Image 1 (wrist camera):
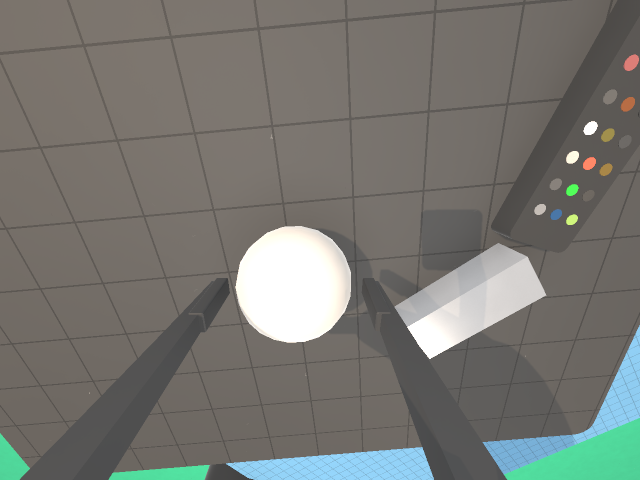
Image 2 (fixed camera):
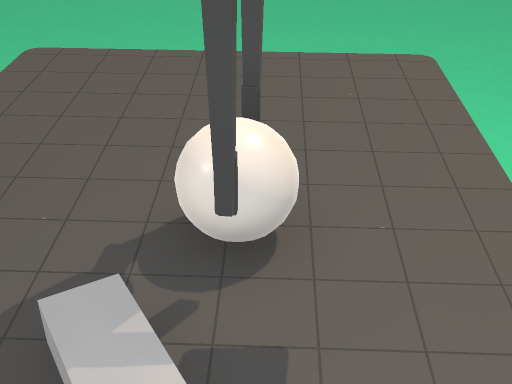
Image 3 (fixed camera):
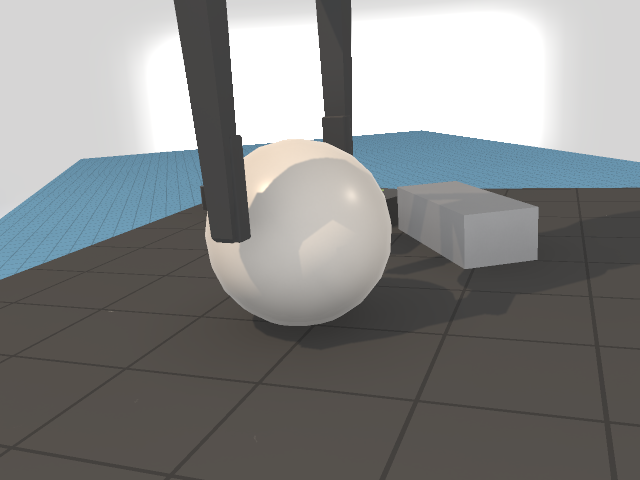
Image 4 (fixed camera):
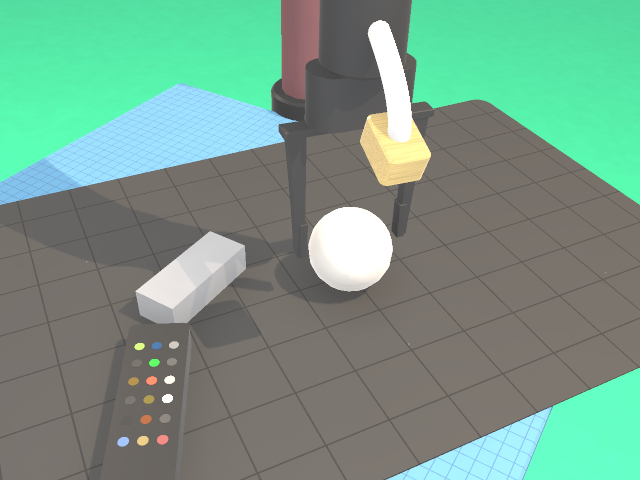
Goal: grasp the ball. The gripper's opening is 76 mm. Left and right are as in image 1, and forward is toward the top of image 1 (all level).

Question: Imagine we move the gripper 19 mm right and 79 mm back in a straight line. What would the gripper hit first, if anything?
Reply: Nothing
